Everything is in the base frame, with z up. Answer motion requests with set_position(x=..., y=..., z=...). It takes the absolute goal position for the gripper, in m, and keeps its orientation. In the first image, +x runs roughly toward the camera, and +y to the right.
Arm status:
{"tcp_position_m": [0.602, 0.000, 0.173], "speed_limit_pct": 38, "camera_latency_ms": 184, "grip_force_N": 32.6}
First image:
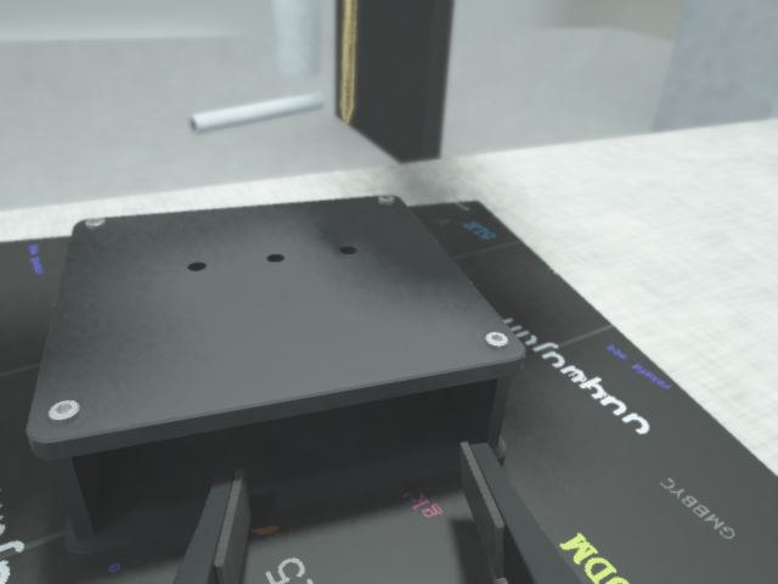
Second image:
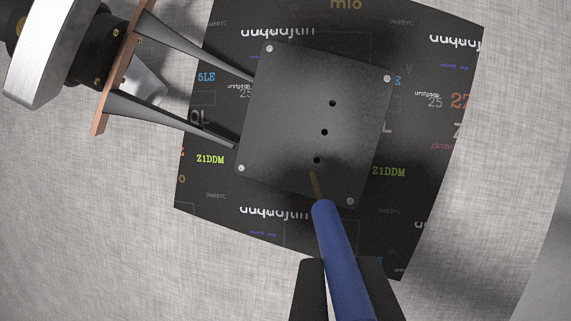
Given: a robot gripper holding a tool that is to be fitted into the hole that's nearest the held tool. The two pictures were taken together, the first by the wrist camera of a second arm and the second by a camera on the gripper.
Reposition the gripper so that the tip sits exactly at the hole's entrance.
set_position(x=0.602, y=0.001, z=0.143)

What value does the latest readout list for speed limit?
38%
